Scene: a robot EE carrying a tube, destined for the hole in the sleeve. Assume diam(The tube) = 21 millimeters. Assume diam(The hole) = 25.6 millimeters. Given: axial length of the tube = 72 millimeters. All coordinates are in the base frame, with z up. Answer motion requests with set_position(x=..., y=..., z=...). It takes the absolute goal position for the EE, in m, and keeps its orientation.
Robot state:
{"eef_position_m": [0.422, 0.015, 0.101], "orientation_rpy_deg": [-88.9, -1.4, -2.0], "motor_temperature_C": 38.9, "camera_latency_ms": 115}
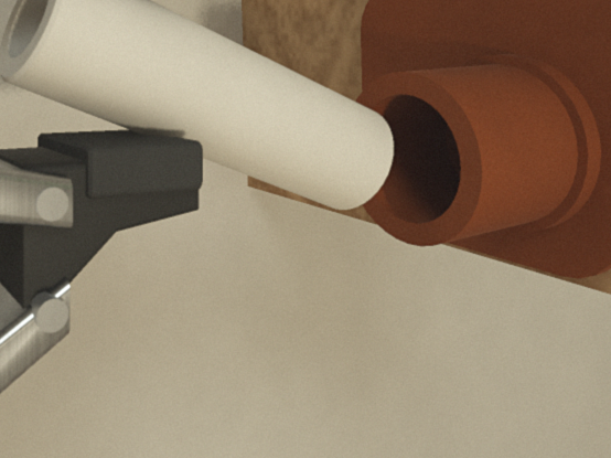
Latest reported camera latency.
115 ms
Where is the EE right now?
[0.422, 0.015, 0.101]
